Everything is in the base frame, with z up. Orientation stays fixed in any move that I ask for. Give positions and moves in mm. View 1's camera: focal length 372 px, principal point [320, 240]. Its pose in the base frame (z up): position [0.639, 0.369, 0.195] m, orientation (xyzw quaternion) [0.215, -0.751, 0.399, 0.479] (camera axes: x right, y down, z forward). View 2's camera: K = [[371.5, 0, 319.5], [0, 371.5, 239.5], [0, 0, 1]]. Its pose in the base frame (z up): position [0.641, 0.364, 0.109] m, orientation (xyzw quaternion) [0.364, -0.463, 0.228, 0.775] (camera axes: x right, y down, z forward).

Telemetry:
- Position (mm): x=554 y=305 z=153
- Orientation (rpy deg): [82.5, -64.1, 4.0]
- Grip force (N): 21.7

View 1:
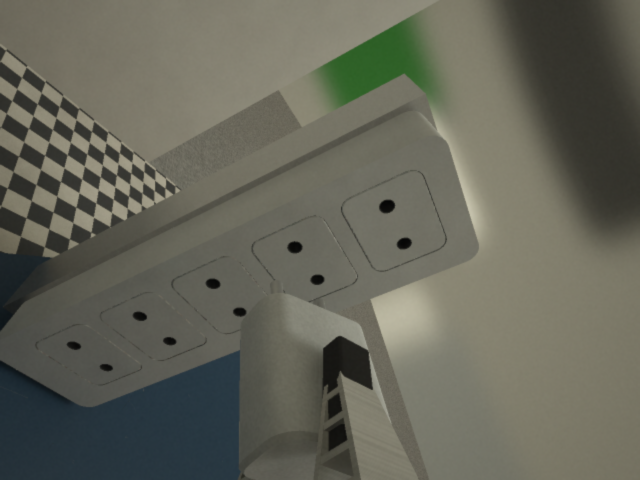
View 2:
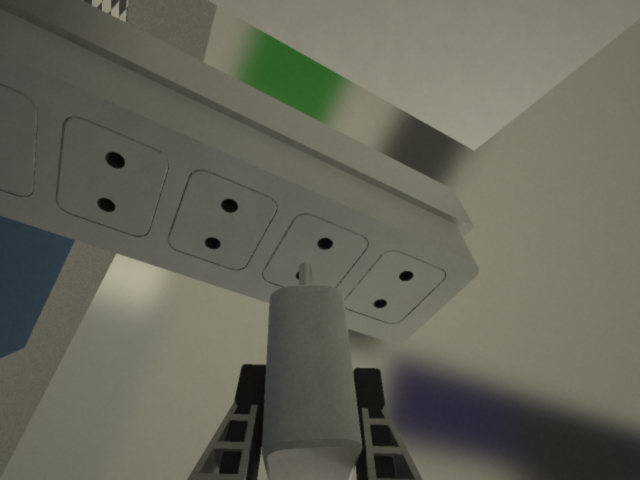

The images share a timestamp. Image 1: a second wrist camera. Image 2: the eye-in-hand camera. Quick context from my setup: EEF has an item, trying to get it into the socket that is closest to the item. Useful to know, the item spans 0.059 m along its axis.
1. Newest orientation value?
[82.5, -64.1, 4.0]

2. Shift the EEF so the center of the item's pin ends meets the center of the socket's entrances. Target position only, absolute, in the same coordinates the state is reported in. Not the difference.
x=553 y=290 z=157
